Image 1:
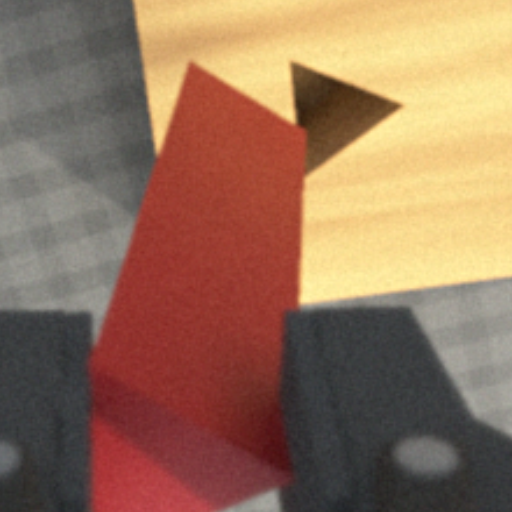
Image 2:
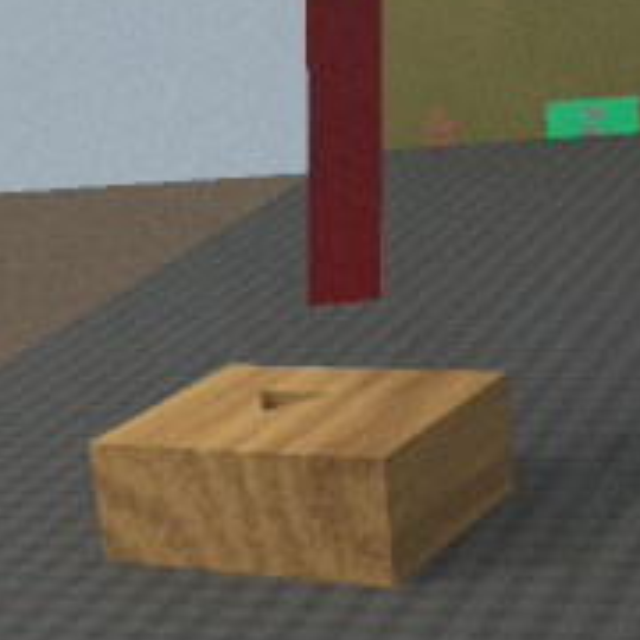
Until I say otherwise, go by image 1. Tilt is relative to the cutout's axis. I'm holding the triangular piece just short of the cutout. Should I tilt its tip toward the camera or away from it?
Toward the camera.
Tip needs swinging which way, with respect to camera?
Toward the camera.
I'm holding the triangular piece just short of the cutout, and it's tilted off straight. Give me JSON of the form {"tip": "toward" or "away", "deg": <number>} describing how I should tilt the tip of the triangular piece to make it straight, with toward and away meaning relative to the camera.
{"tip": "toward", "deg": 3.4}
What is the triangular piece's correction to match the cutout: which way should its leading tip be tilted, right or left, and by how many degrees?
Left, 5.1 degrees
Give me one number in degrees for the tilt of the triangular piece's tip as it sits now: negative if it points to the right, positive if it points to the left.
-5.1°
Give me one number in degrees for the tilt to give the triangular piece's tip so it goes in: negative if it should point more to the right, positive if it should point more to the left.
+5.1°
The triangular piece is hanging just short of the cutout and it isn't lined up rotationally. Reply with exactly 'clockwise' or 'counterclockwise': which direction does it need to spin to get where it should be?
counterclockwise
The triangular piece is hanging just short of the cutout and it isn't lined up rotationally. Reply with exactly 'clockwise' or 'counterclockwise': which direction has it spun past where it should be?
clockwise
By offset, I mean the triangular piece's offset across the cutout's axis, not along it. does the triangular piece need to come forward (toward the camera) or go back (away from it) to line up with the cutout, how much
back, 11 mm
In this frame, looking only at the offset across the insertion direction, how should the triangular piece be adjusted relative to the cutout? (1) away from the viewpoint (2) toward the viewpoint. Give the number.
1
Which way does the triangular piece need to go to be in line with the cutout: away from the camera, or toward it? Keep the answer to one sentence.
It needs to go away from the camera.
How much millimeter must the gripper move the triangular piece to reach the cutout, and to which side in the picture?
17 mm to the right
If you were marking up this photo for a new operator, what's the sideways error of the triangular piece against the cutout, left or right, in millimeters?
Left, 17 mm
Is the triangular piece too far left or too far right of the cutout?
left
